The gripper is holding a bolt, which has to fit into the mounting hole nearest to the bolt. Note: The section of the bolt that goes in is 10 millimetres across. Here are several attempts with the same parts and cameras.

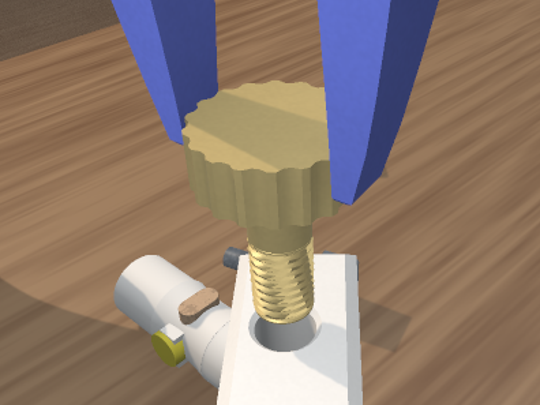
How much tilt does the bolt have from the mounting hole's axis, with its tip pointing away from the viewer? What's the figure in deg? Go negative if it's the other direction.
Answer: 0.0

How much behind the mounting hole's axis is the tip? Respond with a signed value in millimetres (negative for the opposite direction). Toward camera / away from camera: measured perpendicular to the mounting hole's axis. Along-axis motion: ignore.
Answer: 0.0

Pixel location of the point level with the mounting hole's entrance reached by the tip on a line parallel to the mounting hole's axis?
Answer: [285, 324]

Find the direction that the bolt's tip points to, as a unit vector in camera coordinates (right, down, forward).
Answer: [0.00, 0.79, 0.62]

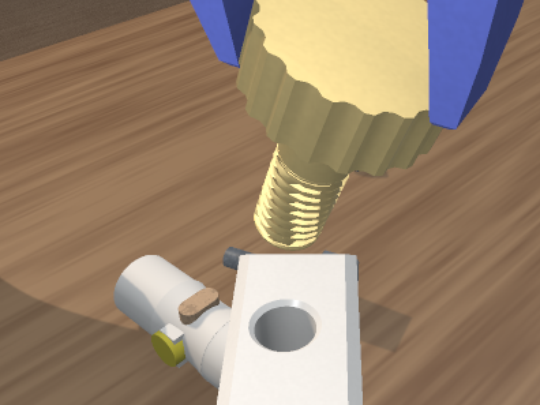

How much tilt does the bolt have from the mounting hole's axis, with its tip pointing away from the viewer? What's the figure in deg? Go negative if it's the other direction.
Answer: 15.3

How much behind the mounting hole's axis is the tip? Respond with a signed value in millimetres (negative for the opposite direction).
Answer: -3.7

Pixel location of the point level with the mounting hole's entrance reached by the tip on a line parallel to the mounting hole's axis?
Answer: [292, 340]

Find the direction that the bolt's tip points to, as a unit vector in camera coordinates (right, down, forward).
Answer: [-0.29, 0.59, 0.75]

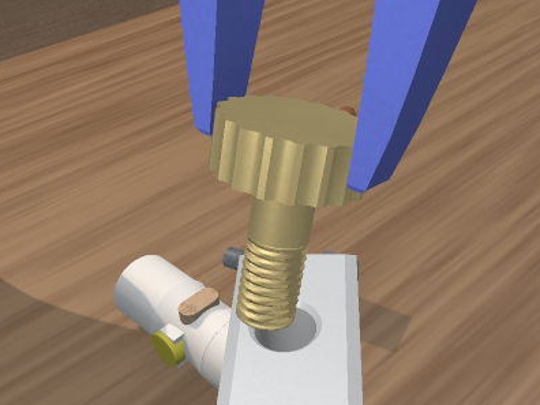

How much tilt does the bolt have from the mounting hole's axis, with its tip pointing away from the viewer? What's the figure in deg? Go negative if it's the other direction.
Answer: -13.3

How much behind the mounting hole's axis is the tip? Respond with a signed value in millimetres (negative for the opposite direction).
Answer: 0.4

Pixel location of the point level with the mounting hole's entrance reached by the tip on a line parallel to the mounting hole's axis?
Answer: [265, 324]

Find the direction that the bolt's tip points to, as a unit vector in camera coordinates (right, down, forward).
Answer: [-0.18, 0.90, 0.39]

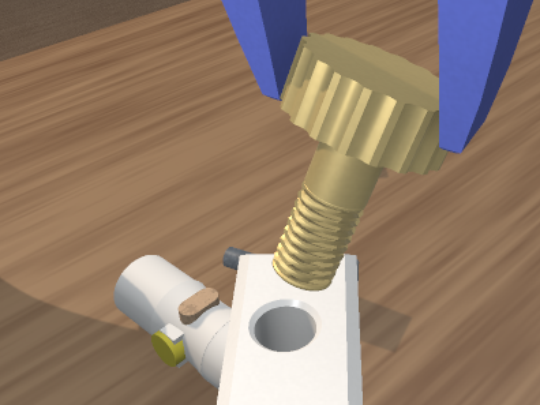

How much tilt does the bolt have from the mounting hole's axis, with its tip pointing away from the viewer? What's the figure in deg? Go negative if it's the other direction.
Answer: -8.3

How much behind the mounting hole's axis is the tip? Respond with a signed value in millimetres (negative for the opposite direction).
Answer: -1.5

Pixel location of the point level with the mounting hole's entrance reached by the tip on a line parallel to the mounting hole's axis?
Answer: [303, 330]

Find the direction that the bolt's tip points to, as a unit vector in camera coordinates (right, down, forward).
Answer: [-0.36, 0.83, 0.44]

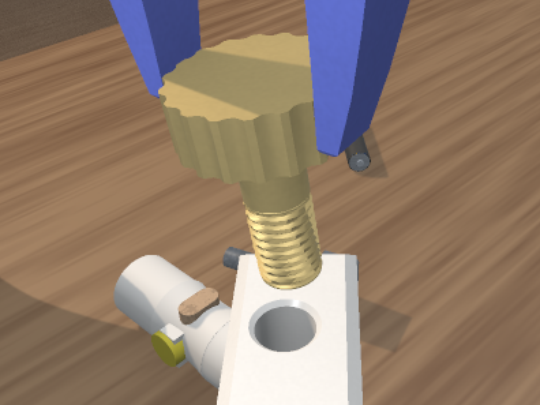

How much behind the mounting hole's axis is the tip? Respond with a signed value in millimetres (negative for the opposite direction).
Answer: 0.1

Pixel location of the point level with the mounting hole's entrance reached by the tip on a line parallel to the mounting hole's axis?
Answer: [294, 323]

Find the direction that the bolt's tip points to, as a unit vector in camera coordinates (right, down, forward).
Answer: [0.11, 0.78, 0.61]

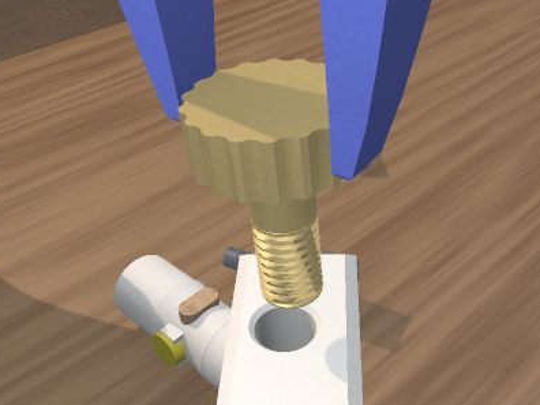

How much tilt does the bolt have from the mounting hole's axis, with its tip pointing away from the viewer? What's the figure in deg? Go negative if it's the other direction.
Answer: -1.6

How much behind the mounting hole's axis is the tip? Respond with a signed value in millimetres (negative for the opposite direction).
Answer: -0.2

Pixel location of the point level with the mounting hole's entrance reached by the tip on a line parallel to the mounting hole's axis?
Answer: [294, 325]

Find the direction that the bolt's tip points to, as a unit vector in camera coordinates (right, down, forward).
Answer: [0.05, 0.80, 0.60]
